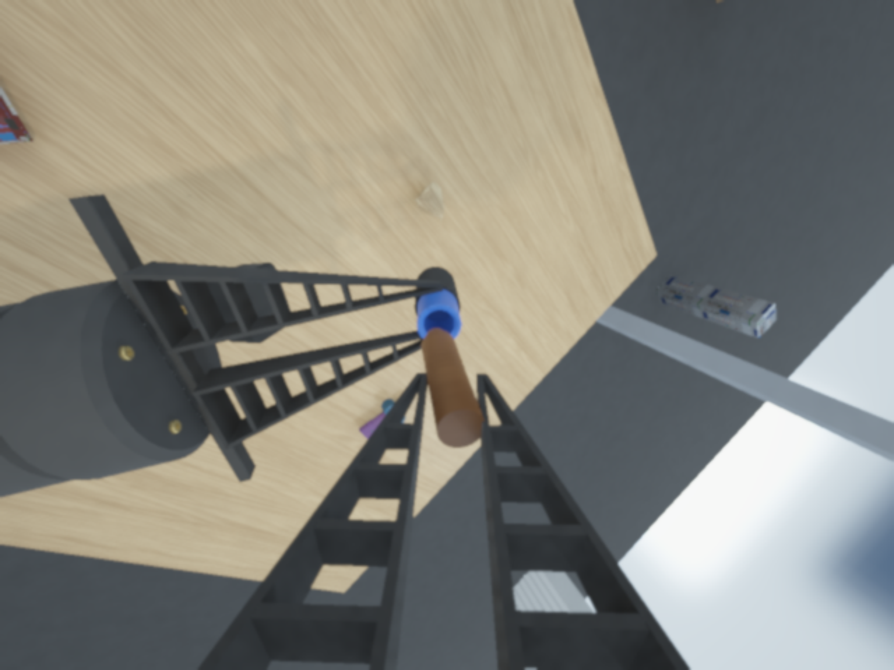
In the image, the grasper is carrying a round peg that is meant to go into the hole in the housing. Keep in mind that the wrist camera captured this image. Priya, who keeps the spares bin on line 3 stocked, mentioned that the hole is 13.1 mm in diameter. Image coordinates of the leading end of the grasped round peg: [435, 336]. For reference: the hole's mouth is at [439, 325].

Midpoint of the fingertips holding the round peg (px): [452, 378]
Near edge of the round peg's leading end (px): [435, 328]
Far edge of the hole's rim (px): [440, 339]
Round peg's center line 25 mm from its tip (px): [445, 371]
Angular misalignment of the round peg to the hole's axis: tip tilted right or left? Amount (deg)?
5 deg left
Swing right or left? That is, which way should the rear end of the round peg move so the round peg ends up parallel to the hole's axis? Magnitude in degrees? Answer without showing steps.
5 deg left
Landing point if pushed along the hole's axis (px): [435, 325]
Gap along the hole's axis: 10 mm
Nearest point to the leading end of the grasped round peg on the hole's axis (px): [440, 336]
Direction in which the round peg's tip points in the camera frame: [-0.15, -0.44, 0.88]
